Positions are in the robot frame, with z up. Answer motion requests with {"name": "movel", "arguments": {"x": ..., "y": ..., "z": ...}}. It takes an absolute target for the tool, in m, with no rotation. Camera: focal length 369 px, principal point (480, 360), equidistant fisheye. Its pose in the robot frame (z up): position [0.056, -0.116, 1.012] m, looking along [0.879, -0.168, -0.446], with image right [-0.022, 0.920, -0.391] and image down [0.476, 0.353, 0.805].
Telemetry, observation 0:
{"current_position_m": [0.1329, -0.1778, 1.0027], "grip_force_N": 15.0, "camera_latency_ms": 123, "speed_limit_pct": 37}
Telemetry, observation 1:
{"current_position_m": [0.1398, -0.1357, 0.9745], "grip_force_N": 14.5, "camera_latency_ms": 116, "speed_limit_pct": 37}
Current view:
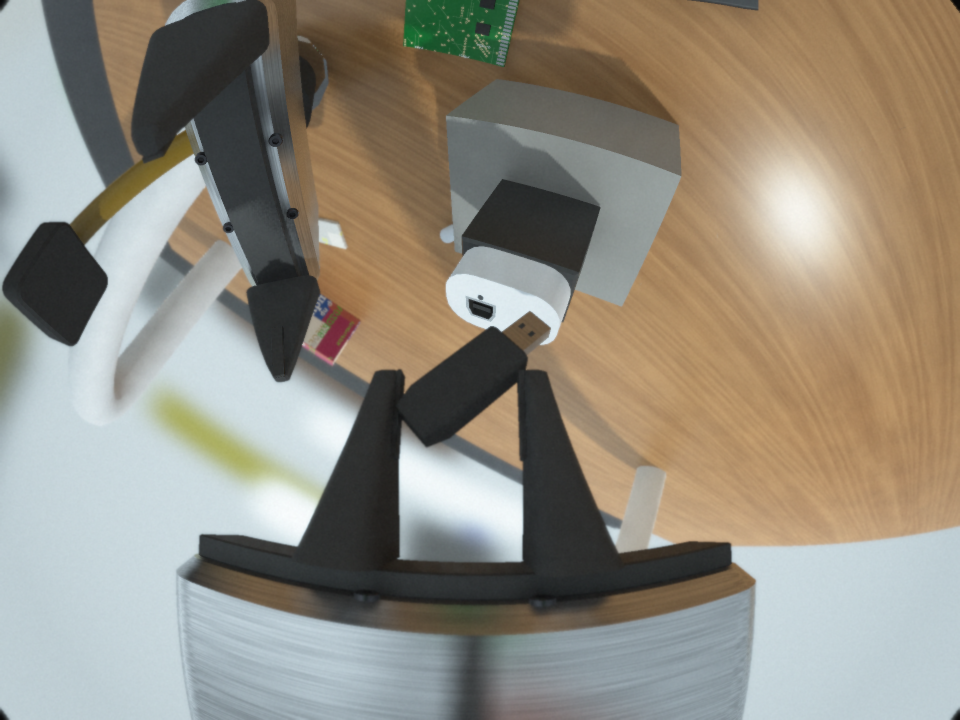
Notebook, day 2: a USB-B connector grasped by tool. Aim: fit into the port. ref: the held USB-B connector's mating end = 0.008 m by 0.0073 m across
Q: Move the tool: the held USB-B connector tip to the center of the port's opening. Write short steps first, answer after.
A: Now at [0.1398, -0.1357, 0.9745]
Move by [0.0155, -0.0213, -0.0092]
x: 0.1398 + 0.0155 = 0.1553
y: -0.1357 - 0.0213 = -0.1570
z: 0.9745 - 0.0092 = 0.9653
Answer: {"name": "movel", "arguments": {"x": 0.1553, "y": -0.1570, "z": 0.9653}}

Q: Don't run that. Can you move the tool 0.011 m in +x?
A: {"name": "movel", "arguments": {"x": 0.1508, "y": -0.1357, "z": 0.9745}}
